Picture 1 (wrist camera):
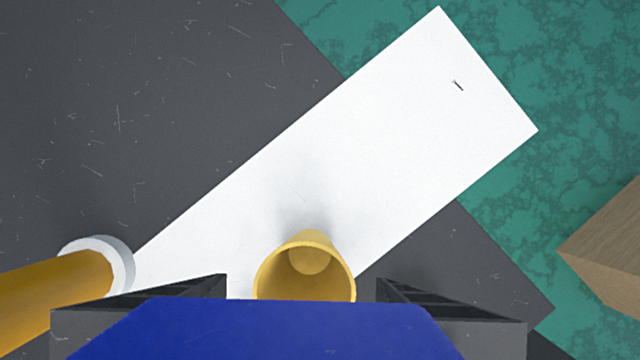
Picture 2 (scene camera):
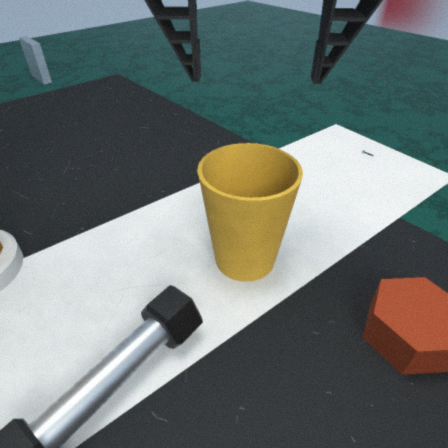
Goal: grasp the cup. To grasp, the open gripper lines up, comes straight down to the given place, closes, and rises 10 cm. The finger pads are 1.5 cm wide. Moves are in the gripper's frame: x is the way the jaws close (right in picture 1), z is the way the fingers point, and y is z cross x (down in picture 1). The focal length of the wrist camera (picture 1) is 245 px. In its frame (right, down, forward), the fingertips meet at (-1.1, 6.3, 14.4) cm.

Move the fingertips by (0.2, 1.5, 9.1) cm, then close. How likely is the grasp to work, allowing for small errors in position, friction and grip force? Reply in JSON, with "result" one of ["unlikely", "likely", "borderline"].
{"result": "unlikely"}

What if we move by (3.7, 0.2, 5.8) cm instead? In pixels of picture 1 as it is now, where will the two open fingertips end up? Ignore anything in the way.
(299, 257) and (405, 260)

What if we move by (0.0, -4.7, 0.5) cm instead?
(232, 204) and (376, 207)

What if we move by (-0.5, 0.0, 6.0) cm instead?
(248, 252) and (353, 255)

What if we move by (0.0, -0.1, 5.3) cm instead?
(252, 254) and (360, 257)
